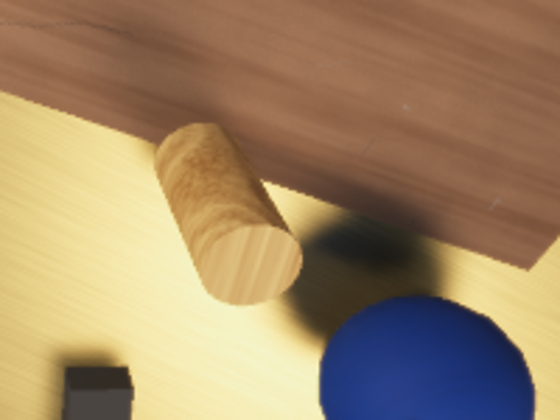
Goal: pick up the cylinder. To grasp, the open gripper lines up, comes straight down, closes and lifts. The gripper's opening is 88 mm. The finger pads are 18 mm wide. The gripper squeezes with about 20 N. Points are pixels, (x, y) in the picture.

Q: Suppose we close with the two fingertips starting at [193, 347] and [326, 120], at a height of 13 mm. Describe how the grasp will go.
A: A finger catches its edge, and pushes it aside.
